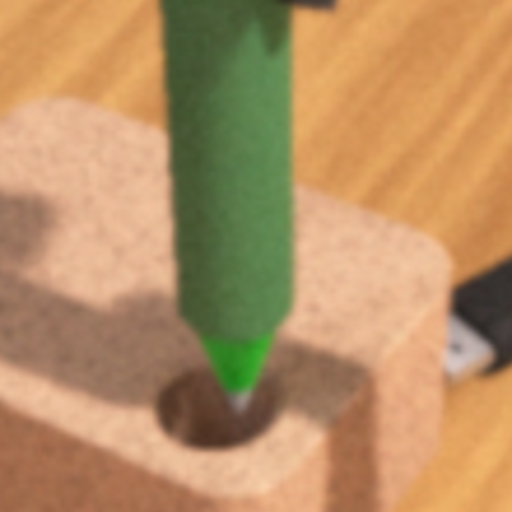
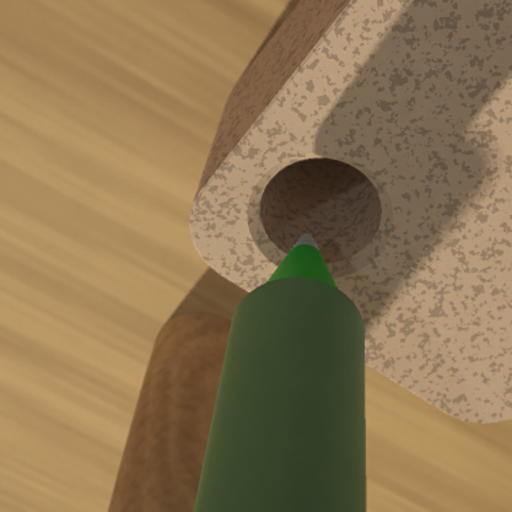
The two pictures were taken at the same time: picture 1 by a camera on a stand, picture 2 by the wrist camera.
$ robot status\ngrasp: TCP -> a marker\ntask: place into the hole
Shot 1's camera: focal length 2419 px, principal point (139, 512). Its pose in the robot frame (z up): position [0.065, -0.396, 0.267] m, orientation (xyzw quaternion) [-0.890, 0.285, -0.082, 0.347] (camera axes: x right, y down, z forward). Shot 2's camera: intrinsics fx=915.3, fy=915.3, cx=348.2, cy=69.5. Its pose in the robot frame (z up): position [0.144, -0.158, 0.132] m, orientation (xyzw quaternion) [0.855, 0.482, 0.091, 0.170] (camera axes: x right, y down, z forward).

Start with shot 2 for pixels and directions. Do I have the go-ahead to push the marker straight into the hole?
No. Move the marker 2 mm right and 3 mm closer to the camera. Then push it straight in.
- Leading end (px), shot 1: (238, 407)
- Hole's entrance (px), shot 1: (214, 399)
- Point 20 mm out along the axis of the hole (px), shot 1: (210, 296)
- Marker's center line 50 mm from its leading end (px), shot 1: (229, 129)
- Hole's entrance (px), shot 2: (320, 217)
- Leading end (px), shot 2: (306, 238)
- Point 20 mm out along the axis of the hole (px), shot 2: (313, 306)
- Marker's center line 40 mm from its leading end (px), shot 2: (285, 458)
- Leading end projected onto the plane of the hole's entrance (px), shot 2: (306, 237)
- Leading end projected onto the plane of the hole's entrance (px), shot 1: (238, 407)
